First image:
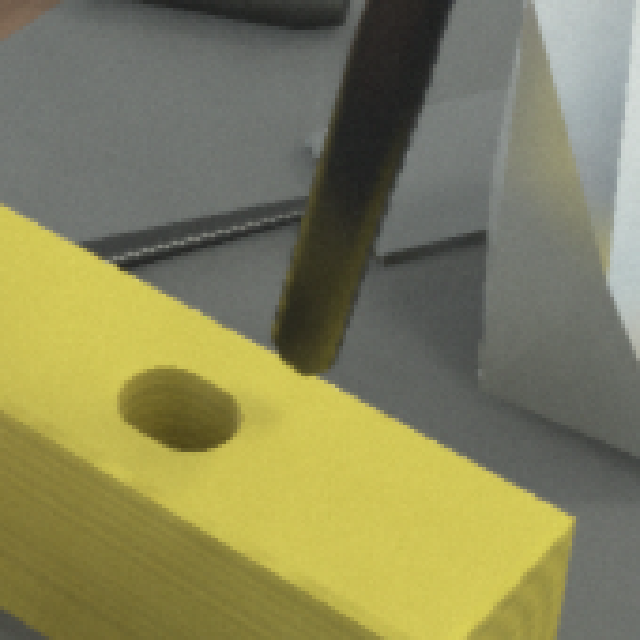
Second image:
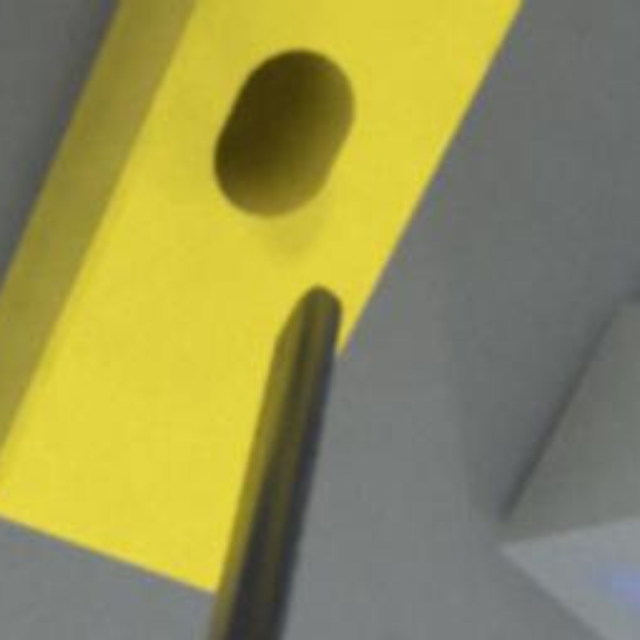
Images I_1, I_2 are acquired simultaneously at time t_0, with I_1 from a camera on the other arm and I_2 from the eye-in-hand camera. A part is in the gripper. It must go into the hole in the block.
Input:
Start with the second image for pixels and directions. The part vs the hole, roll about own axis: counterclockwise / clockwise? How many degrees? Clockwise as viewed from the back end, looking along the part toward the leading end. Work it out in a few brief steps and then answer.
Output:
Across its leading end, its midline runs from (299,303) to (325,314)
Matched to the hole, that would run from (300,302) to (325,315)
So it's rolled about 2° counterclockwise
So: counterclockwise, 2°
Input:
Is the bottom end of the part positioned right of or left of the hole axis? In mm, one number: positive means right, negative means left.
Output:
1.9
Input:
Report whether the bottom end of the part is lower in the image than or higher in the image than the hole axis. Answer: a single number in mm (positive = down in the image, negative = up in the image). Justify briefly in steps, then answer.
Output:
Leading end at (312,309), hole at (283,135)
Gap along the axis ≈ 9.8 mm
Pushed straight in, it lands at (289,280)
Its miss has a component of 145.8 px down in the image
Scale that way ≈ 10.8 px/mm
Offset = 145.8 / 10.8 = 13.5 mm
So: 13.5
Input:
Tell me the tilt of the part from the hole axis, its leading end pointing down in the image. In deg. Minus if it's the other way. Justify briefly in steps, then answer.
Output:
Leading end at (312,309)
30 mm back along its center line: (276,483)
If it were straight, that would be at (403,419)
The difference has a component of 71.2 px down in the image
At about 12.33 px/mm, that's 71.2 / 12.33 = 5.8 mm
Its back end leans asin(5.8 / 30) = 11° that way, so its leading end points up in the image
So: -11
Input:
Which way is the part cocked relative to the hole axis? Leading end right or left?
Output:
right
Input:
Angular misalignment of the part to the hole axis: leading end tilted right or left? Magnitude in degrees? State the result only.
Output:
right, 17°
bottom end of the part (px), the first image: (298,360)
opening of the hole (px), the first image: (179,408)
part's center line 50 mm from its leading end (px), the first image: (372,125)
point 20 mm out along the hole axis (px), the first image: (178,280)
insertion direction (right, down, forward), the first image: [-0.01, 0.70, 0.71]
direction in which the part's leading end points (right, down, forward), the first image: [-0.11, 0.42, 0.90]
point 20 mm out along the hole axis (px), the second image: (335,182)
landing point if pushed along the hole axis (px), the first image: (296,422)
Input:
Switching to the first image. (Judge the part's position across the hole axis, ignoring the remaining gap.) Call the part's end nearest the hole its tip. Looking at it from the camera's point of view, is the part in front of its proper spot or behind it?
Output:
front
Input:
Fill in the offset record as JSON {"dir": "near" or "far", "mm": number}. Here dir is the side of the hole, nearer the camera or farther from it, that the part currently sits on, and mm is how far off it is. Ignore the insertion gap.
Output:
{"dir": "near", "mm": 1.8}
